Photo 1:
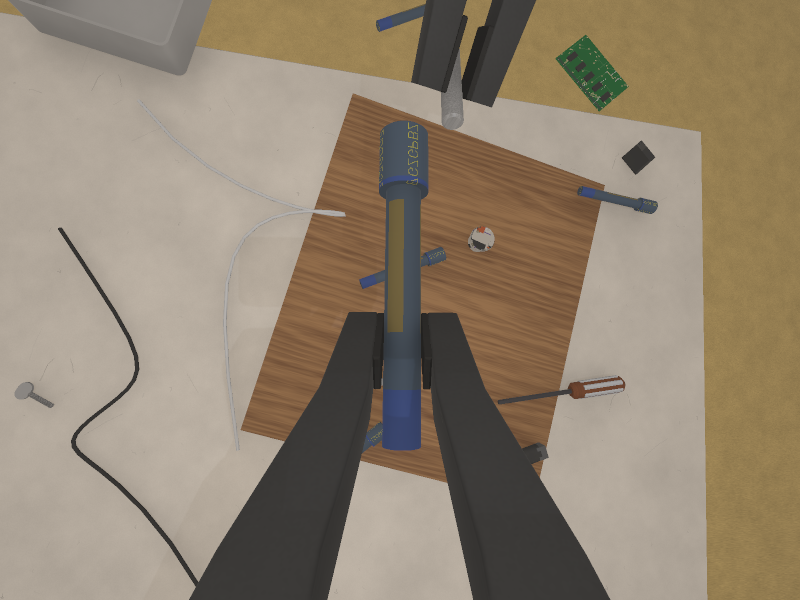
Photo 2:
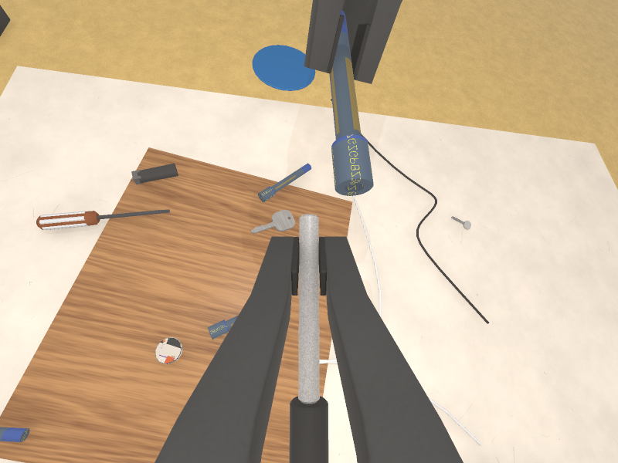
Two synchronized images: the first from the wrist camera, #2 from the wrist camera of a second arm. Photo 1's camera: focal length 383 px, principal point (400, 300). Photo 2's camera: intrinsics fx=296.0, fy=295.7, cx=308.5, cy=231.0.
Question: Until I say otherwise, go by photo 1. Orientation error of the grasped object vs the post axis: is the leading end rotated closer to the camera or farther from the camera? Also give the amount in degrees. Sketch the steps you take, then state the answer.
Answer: If it were straight, the grasped object would be seen about 47° from end-on
It's seen about 57° from end-on
Its back end leans 57 - 47 = 10° farther from the camera, so its leading end points closer to the camera
Final answer: 10° closer
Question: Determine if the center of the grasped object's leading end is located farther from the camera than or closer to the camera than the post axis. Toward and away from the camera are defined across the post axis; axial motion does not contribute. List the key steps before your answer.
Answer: Photo 1: leading end at (404, 135), post at (452, 123)
Photo 2: leading end at (354, 187), post at (309, 215)
Let g be the gap along the axis, d the offset away from photo 1's camera, and s the offset to the right in photo 1
s ≈ -14.4 mm
In photo 1 it looks 1.5 mm out along the axis: 0.72 g + 0.69 d + 0.05 s = 1.5
In photo 2 it looks 9.9 mm out along the axis: 0.97 g - 0.21 d + 0.09 s = 9.9
Solving: g = 10.0 mm, d = -7.2 mm
Final answer: closer
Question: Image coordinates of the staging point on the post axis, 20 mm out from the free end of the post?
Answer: (455, 178)
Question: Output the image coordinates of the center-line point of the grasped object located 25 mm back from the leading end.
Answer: (403, 218)
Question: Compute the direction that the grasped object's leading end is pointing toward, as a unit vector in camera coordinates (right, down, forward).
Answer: [0.01, -0.98, 0.18]
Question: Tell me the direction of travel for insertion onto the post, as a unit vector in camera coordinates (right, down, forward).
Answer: [0.01, -0.94, 0.33]
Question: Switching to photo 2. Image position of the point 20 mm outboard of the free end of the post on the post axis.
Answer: (309, 162)
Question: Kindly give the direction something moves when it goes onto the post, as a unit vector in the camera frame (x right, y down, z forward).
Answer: [0.00, 0.98, -0.18]
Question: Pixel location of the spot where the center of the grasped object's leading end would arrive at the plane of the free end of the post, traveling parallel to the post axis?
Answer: (355, 215)
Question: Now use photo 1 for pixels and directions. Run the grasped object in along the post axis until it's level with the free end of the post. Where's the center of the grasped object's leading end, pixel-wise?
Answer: (404, 107)
